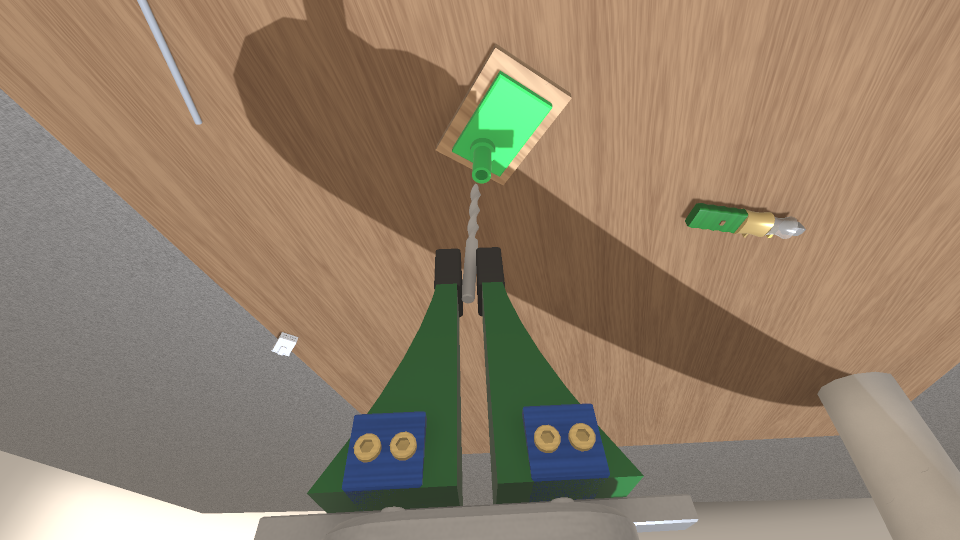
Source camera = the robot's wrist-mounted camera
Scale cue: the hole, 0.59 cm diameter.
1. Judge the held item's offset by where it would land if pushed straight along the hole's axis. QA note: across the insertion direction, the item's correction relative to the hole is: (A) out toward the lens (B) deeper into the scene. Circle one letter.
A
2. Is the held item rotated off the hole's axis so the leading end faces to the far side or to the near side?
Far side
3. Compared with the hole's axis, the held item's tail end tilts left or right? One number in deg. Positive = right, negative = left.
-1
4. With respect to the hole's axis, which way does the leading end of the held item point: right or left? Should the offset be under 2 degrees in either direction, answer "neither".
neither
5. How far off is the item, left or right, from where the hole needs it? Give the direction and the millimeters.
2.3 mm left
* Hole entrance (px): (481, 175)
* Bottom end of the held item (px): (476, 188)
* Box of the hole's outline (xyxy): [475, 170, 487, 180]
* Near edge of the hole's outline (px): (481, 170)
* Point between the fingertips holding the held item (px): (468, 265)
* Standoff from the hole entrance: 4.2 mm
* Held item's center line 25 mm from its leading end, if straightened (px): (474, 222)
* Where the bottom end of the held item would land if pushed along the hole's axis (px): (476, 182)
